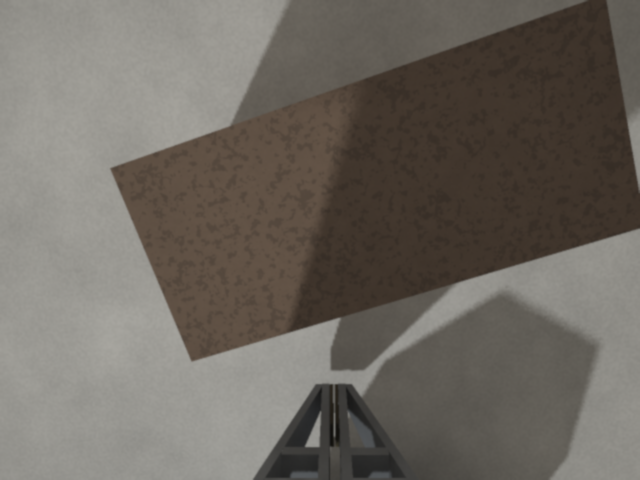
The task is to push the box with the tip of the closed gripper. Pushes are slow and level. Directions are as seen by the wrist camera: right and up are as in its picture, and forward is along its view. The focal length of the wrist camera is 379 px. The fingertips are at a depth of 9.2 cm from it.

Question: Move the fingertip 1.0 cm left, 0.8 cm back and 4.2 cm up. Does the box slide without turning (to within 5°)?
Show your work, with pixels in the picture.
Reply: The push goes from [334, 393] to [288, 221].
In the picture, it goes mostly up.
The center of mass is at [362, 188]. Projected to the push's height, it's at [357, 184].
The push's line passes left of the center of mass.
Pushing up, left of the center of mass, turns it clockwise.
Answer: No

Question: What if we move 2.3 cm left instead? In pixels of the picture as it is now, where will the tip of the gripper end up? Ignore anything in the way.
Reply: [238, 394]

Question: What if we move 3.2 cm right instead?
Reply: [464, 393]

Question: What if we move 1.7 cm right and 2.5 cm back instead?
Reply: [433, 452]
